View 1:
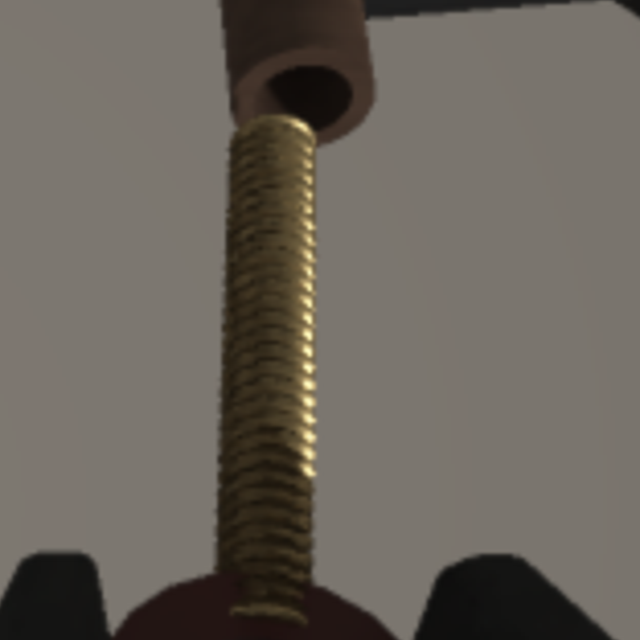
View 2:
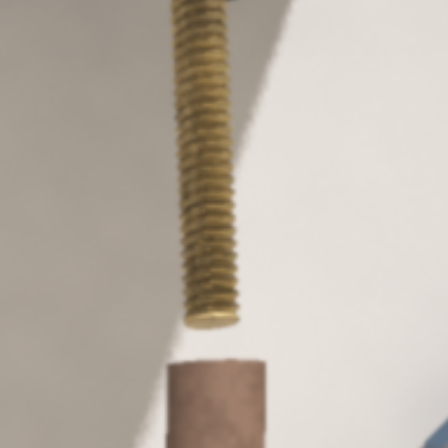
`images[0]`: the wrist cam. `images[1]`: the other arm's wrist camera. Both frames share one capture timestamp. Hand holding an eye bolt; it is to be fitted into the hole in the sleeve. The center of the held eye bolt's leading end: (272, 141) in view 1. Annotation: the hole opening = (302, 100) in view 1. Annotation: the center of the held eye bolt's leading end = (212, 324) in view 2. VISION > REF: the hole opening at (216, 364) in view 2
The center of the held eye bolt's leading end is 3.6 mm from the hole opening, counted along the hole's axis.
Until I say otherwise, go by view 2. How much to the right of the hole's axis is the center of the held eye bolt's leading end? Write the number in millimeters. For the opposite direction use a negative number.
0
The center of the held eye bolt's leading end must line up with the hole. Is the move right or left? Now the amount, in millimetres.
0 mm
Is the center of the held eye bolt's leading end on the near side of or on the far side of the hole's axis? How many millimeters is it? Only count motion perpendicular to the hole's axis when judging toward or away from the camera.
Far side, 2 mm
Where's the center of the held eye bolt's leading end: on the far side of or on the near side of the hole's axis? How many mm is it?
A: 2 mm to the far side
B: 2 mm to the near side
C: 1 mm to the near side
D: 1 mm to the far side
A
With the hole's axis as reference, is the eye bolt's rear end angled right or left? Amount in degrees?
Left, 3°
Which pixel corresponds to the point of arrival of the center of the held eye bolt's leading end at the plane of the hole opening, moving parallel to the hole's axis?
(211, 366)
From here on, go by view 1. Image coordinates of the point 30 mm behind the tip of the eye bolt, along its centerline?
(263, 579)
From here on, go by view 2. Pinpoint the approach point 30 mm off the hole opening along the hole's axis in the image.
(220, 6)
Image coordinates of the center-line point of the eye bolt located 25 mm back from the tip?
(200, 43)
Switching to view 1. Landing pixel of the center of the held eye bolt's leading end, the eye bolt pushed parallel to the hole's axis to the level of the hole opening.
(267, 96)
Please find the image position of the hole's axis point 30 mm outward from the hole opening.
(355, 518)
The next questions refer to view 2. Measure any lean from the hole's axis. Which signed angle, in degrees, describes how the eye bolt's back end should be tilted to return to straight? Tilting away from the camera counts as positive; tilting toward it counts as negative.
-4°
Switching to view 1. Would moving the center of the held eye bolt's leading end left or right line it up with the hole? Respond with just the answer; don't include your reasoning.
Right
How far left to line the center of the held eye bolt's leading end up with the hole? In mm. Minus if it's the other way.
-2
